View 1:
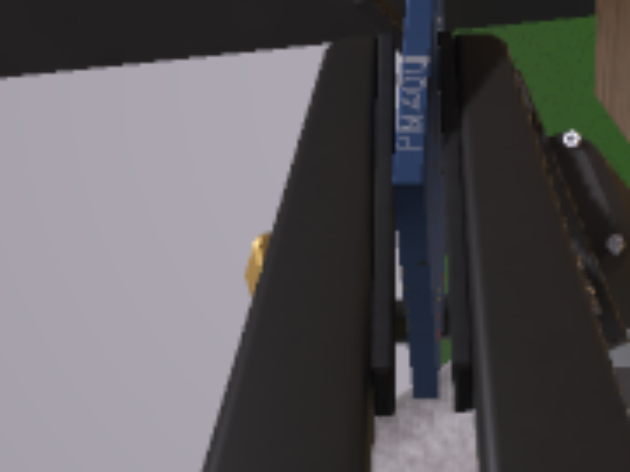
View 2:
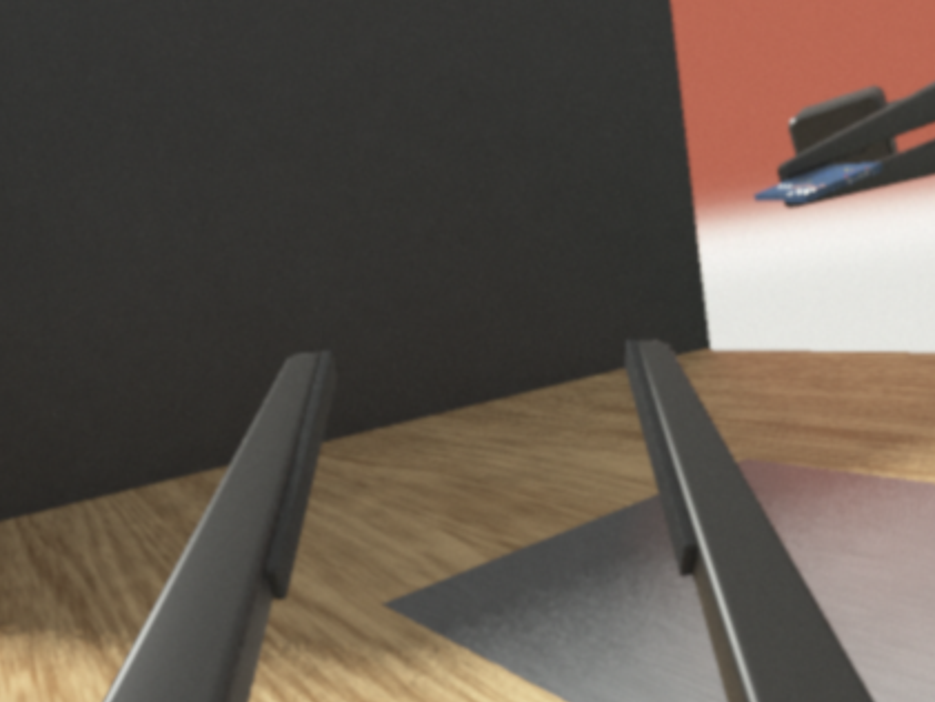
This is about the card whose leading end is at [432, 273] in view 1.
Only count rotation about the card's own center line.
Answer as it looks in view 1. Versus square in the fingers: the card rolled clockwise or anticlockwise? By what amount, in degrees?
Clockwise, 4°

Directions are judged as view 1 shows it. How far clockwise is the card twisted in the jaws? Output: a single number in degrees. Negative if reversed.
4

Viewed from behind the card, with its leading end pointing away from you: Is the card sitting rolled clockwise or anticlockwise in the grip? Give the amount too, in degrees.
Clockwise, 4°
